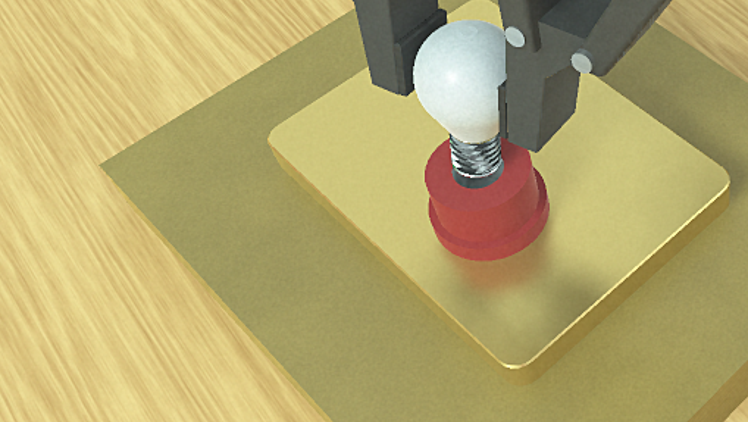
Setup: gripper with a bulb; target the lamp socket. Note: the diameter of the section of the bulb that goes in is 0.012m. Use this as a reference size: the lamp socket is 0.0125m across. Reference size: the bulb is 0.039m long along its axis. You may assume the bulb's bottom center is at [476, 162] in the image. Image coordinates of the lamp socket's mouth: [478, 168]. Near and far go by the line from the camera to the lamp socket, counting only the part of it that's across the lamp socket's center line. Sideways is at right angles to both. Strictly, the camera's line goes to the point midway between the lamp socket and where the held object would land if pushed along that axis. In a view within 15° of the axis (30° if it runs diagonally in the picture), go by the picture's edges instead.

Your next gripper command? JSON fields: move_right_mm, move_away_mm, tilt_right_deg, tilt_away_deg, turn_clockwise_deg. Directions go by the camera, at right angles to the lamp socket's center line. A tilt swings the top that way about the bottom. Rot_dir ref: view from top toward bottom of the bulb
{"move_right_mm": -0.1, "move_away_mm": -0.9, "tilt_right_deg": -10, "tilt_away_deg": -5, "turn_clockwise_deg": 0}
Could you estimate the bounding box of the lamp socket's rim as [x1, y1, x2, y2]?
[452, 148, 503, 188]
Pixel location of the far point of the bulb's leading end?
[471, 146]
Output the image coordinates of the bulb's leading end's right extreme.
[500, 158]
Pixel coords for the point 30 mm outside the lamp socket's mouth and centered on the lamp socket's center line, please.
[452, 84]
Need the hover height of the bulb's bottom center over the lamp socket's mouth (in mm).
1.2 mm
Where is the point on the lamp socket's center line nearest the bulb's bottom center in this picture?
[477, 165]
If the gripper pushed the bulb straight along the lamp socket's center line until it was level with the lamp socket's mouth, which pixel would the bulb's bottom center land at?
[477, 165]
